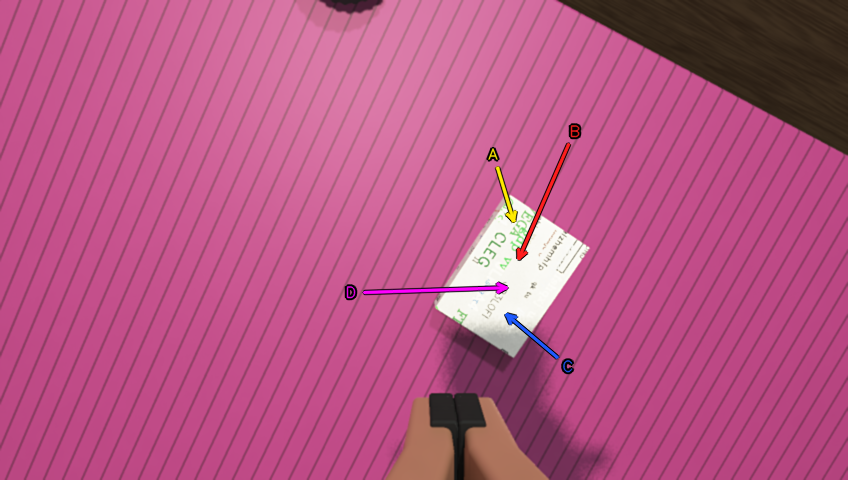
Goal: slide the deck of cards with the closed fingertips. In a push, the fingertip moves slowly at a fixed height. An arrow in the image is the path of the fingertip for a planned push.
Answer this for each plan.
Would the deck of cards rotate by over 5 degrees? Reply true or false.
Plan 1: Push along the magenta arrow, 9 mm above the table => true
